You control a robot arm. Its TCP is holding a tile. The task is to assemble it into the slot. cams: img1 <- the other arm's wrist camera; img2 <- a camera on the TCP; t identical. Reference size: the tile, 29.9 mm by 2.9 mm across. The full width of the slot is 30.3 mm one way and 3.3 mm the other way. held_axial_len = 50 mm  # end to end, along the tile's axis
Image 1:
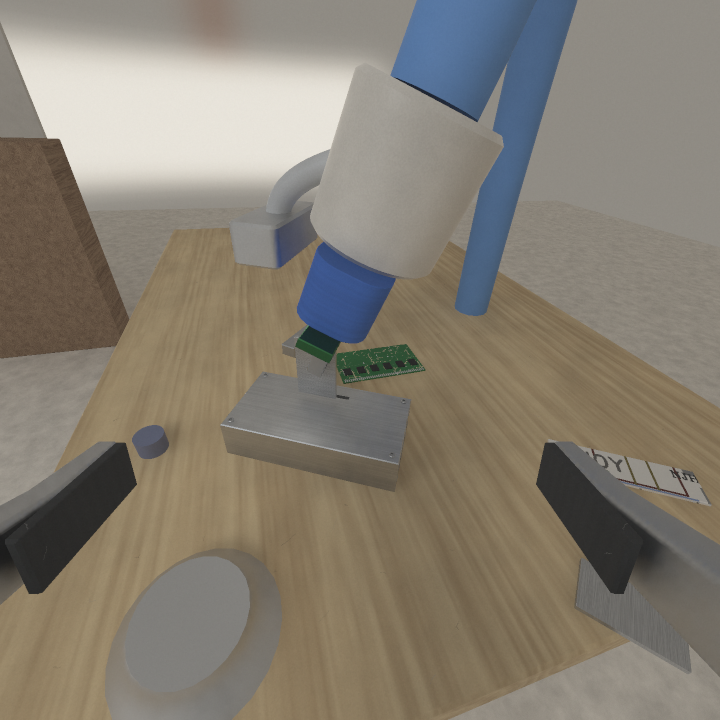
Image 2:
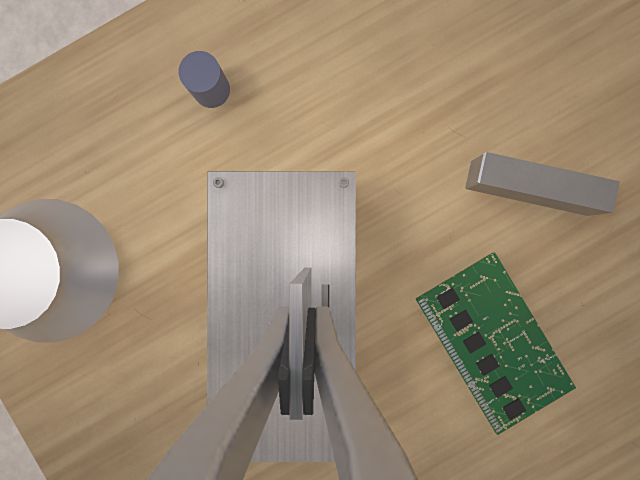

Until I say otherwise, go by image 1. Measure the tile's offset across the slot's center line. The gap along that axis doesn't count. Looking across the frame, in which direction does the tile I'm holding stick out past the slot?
To the left.
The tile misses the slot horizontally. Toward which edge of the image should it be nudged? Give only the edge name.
right
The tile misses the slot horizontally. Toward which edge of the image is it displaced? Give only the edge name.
left
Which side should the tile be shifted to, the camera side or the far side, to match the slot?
The far side, 4 mm.
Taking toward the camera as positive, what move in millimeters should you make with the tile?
-4 mm
